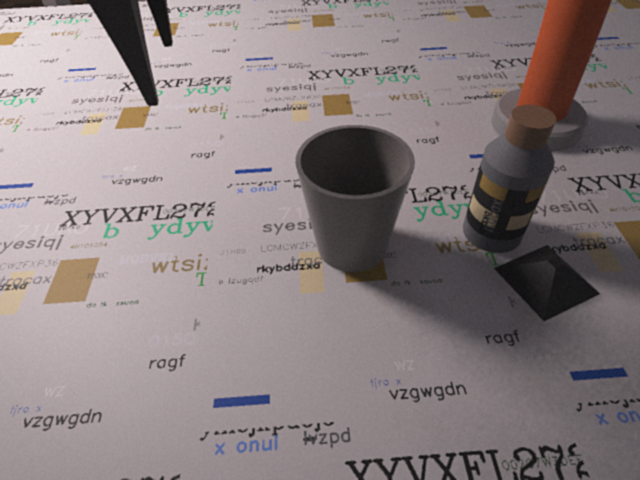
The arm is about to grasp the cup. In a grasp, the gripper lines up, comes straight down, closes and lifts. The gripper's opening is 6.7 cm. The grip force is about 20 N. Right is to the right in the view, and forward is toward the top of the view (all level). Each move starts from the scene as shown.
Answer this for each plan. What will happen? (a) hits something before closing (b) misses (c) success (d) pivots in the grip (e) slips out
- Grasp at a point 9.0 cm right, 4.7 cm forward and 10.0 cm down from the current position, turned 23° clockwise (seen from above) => a
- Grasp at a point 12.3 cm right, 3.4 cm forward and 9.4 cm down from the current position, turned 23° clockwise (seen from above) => c
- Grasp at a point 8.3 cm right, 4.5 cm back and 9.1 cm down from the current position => a
